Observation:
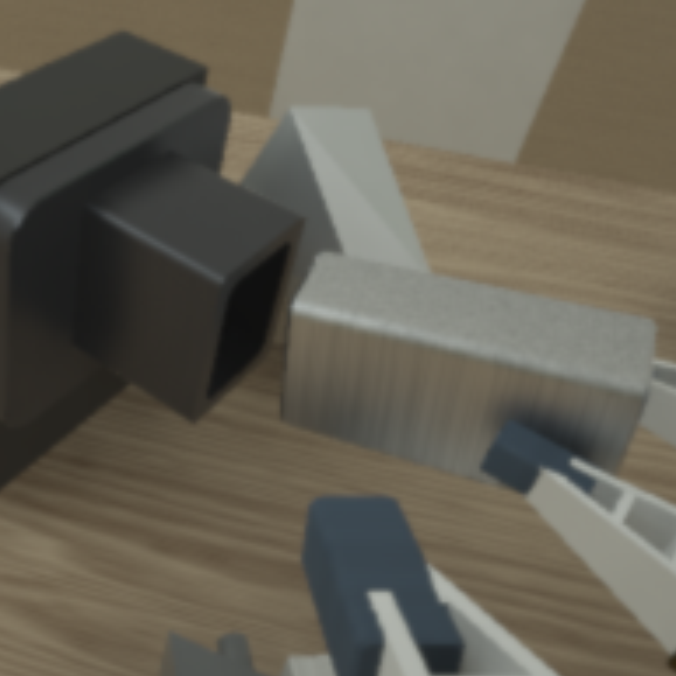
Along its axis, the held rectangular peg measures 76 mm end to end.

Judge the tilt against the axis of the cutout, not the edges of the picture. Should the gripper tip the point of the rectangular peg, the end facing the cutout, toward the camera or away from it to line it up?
Away from it
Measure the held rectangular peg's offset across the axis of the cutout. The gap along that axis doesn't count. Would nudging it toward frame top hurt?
Yes
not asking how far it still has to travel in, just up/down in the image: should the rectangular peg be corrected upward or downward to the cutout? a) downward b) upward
a
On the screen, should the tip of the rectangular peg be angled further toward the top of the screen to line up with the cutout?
Yes
